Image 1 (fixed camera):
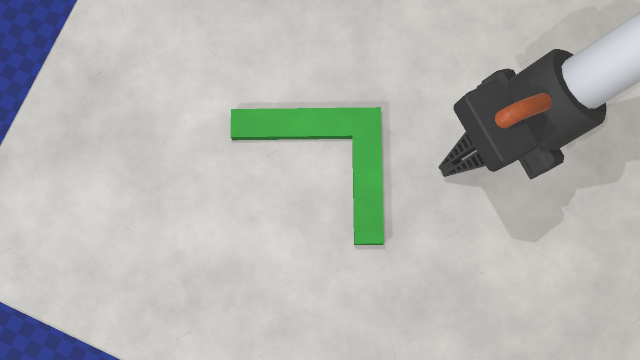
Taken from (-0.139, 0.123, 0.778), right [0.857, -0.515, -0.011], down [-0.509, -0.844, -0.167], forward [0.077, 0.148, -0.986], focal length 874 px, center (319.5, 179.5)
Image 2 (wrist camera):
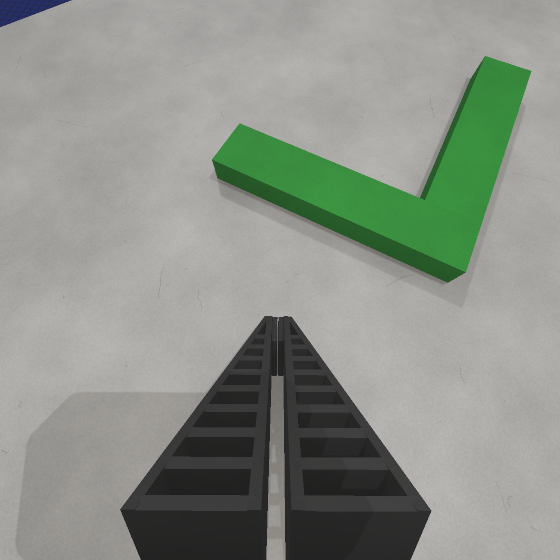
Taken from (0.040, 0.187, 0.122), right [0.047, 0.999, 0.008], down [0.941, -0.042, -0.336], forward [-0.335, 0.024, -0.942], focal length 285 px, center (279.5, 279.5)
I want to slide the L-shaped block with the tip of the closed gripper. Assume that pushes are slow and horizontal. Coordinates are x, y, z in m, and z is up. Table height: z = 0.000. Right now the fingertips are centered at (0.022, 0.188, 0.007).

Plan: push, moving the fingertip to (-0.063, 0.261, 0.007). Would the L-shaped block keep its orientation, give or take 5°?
Yes

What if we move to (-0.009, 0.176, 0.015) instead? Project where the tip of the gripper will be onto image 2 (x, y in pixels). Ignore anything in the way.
(243, 256)

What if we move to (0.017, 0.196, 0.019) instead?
(298, 314)
